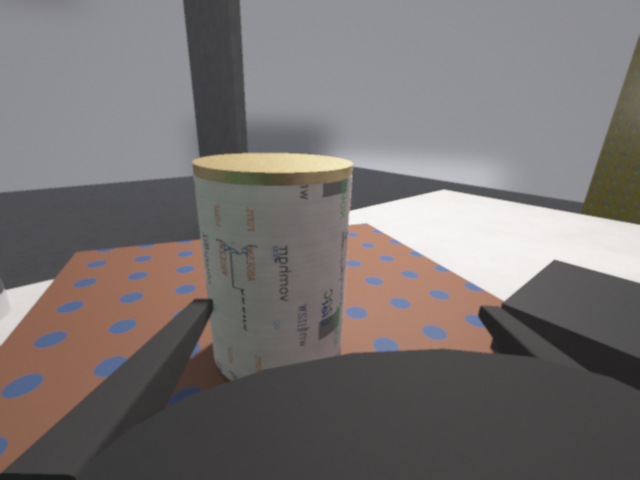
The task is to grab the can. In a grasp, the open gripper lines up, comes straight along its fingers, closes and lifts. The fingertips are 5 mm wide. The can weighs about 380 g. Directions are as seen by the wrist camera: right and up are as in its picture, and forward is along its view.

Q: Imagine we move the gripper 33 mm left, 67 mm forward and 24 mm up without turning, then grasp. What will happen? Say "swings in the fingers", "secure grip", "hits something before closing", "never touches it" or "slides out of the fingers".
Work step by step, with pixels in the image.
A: Open fingertips: (195, 235) and (356, 239)
Their height above the table: 68 mm
Way in: clear.
The fingers overlap it by 44 mm from their tips.
Width at the pads: 73 mm
Once gripped, the pads press on it head-on.
Weight: about 380 g
Center of mass: (277, 265)
The pads can hold that.
Answer: secure grip
